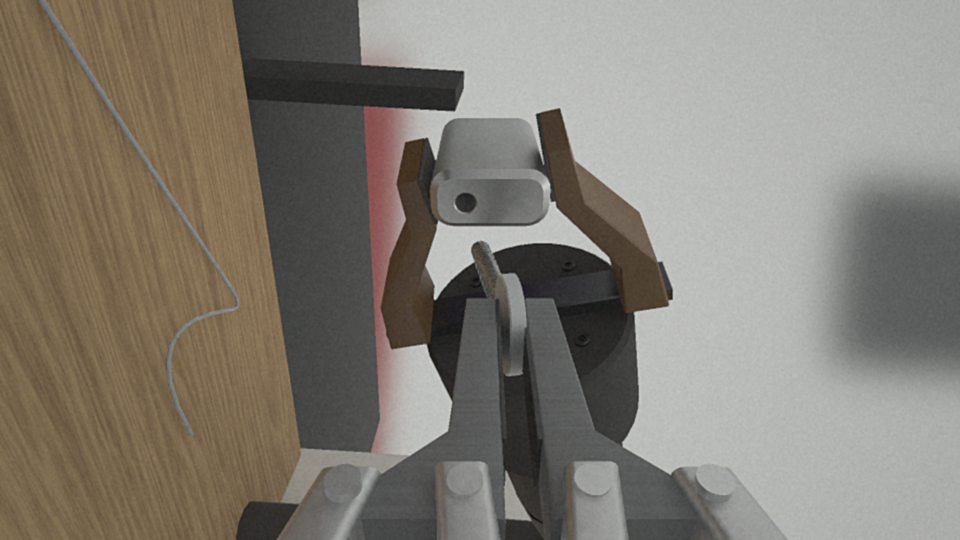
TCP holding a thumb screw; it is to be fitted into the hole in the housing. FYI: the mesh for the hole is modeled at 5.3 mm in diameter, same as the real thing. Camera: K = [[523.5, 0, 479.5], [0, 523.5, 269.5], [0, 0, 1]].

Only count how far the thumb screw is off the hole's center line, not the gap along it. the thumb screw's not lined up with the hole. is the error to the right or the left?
to the right

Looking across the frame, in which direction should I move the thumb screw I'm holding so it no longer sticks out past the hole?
To the left.

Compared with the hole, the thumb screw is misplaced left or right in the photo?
Right

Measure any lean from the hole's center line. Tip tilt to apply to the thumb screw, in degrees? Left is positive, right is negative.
-10°

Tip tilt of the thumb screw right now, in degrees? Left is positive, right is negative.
+10°

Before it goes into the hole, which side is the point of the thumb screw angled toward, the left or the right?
It's angled toward the left.

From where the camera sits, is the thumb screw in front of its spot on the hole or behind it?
behind

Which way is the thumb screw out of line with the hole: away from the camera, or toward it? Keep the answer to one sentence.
It is out of line away from the camera.

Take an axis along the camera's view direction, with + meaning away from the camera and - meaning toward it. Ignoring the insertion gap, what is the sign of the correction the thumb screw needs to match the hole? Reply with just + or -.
-

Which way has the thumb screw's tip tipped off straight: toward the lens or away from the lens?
Away from the lens, by 2°.

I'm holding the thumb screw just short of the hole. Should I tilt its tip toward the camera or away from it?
Toward the camera.

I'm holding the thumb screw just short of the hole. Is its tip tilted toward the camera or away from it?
Away from the camera.
